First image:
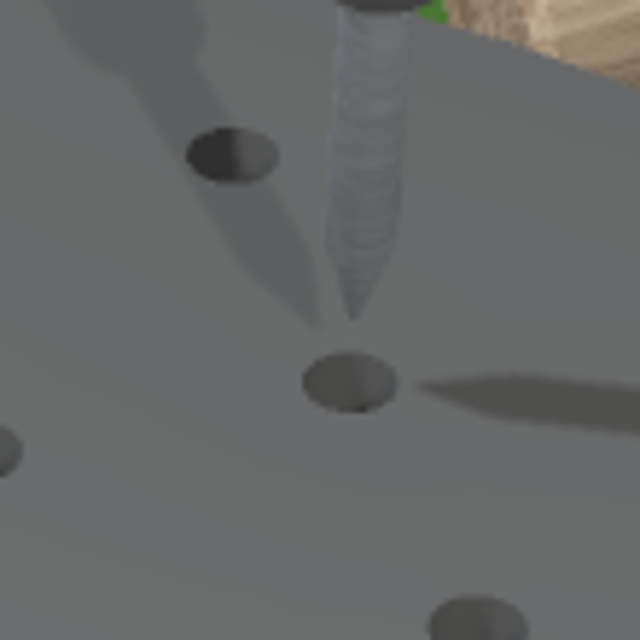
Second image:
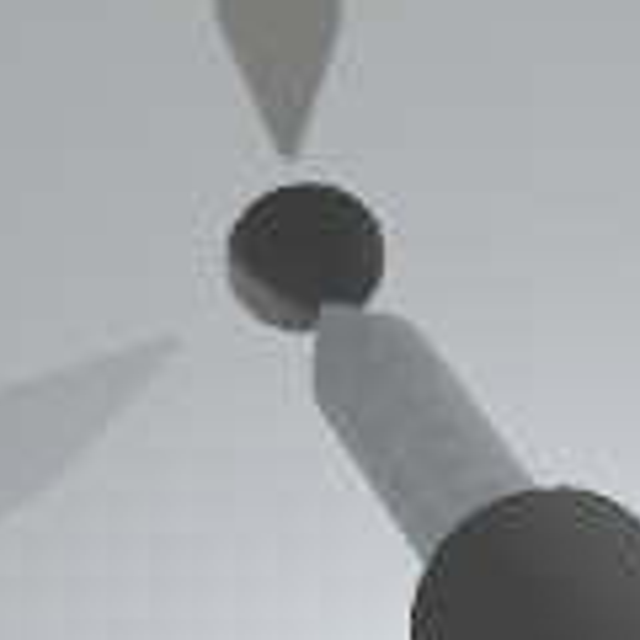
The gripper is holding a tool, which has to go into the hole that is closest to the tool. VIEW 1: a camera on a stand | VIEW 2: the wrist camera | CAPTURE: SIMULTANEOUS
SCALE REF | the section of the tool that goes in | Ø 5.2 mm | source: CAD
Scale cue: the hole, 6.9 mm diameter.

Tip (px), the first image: [353, 316]
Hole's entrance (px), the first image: [350, 382]
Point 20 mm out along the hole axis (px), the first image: [366, 146]
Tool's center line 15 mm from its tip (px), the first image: [366, 160]
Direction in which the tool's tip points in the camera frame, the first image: [0.03, 0.50, 0.86]
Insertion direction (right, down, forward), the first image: [0.02, 0.63, 0.77]
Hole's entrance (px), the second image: [305, 258]
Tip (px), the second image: [328, 310]
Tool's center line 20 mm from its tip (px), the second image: [449, 482]
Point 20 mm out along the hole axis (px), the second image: [342, 441]
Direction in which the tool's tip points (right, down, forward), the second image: [-0.15, -0.41, 0.90]
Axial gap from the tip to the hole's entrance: 6.1 mm
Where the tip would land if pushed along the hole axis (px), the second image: [317, 257]
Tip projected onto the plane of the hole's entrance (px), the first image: [348, 387]

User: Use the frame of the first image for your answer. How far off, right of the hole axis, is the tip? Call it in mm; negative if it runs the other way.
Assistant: -0.1

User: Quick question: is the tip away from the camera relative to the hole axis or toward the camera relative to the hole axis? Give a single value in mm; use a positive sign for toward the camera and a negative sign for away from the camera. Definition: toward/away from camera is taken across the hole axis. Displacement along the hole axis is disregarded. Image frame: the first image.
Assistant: +0.5

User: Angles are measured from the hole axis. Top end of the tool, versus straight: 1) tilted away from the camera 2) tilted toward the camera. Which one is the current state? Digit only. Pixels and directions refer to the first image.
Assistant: 2

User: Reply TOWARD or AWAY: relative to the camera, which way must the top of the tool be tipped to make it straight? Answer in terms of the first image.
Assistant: AWAY

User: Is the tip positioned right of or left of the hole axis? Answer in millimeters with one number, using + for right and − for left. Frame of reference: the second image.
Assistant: +0.5
